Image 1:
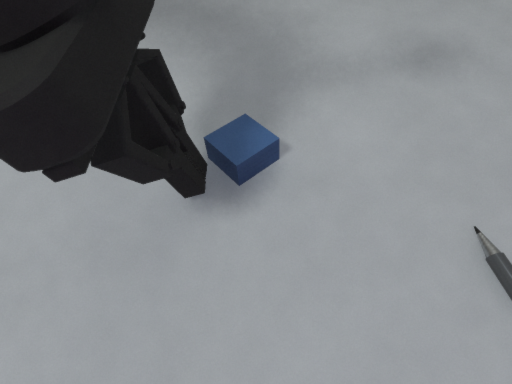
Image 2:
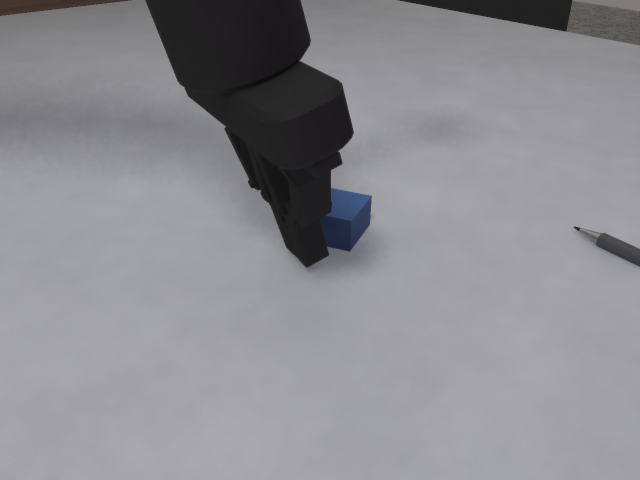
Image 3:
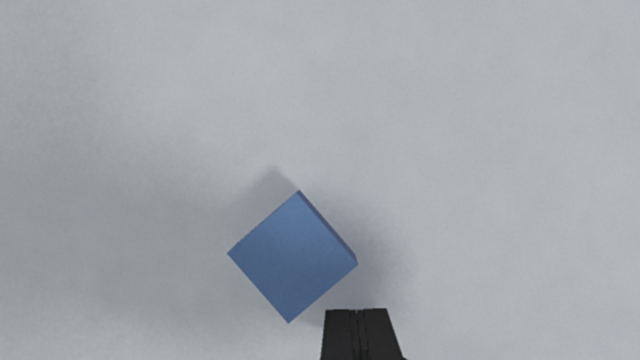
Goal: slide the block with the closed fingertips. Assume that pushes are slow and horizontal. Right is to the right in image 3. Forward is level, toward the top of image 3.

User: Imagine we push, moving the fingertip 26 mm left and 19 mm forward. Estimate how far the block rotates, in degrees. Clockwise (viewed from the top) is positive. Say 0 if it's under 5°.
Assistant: 39
